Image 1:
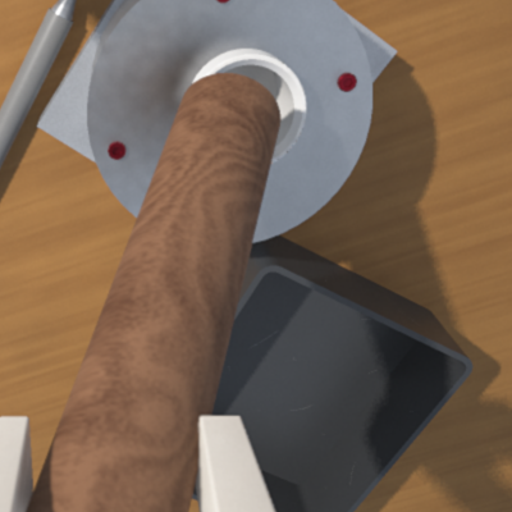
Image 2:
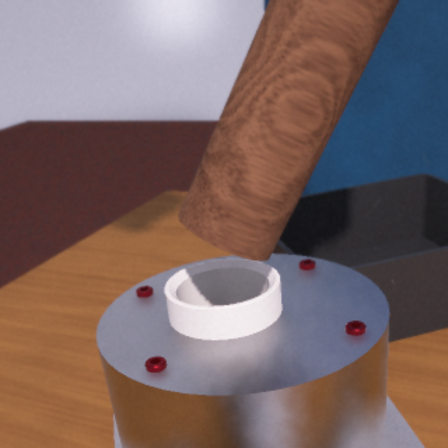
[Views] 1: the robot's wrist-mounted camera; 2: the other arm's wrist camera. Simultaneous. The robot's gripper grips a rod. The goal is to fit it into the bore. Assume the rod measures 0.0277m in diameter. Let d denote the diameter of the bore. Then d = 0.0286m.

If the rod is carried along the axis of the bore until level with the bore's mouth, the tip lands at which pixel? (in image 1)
[221, 100]
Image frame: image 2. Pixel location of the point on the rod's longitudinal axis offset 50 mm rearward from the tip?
[308, 55]
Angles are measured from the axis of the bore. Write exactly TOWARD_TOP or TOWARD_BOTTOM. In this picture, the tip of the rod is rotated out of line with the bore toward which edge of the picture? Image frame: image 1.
TOWARD_TOP
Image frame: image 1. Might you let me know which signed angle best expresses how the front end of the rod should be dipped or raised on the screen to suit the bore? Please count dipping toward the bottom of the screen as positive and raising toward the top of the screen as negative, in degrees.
+25°
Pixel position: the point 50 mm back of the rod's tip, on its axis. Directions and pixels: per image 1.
[188, 249]
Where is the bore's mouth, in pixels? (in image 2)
[221, 281]
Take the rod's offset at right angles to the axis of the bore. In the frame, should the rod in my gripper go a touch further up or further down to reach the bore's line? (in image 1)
down
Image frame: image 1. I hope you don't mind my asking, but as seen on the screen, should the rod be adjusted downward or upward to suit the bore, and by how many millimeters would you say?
Downward, 4.2 mm
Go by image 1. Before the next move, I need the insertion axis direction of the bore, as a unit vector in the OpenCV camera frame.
[-0.02, -0.42, 0.91]
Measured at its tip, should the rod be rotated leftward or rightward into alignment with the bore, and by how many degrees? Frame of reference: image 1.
Leftward, 17°
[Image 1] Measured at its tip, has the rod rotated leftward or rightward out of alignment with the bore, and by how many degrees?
Rightward, 17°
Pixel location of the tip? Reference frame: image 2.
[224, 235]
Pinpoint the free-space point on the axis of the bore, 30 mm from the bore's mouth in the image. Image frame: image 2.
[210, 183]
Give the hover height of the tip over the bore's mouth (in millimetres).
17.7 mm
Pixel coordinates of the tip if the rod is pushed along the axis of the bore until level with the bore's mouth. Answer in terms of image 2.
[230, 293]
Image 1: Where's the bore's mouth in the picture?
[248, 114]
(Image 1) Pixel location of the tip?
[229, 115]
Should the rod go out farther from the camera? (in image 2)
Yes
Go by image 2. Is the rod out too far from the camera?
No
